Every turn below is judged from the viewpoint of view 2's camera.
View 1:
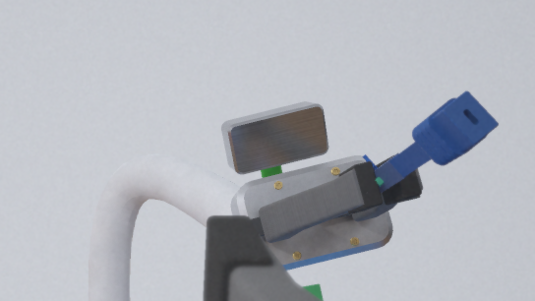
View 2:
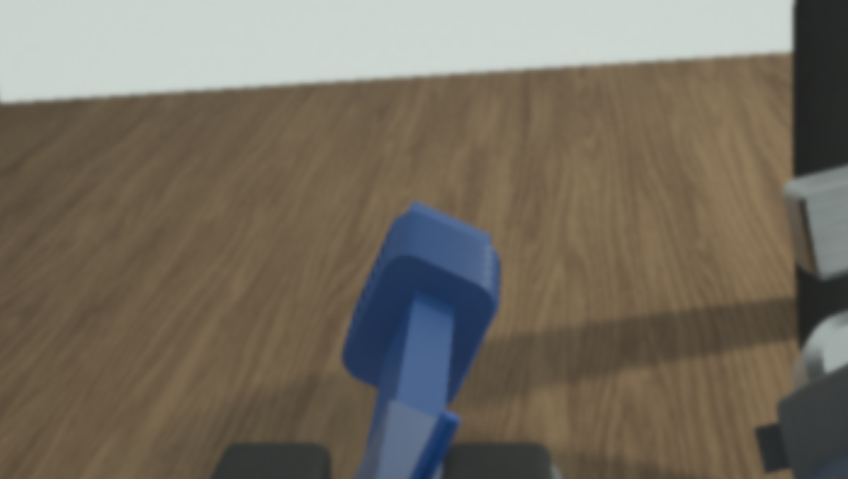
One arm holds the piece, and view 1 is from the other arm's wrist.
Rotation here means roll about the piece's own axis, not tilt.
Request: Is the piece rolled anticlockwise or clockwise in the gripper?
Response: Clockwise

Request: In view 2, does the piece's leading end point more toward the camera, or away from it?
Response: Away
